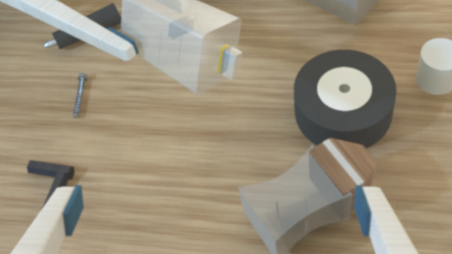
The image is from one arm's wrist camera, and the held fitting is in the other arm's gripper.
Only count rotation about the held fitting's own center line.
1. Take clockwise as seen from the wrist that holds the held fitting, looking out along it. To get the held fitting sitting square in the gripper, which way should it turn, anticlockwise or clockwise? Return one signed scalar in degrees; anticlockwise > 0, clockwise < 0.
-24
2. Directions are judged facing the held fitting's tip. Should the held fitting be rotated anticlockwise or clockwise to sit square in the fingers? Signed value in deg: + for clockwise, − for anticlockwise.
-24
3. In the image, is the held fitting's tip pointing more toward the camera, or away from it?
toward
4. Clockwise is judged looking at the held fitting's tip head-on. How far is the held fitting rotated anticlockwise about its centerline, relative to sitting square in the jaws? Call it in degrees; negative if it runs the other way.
-24
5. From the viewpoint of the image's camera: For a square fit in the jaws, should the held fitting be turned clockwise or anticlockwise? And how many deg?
24° anticlockwise
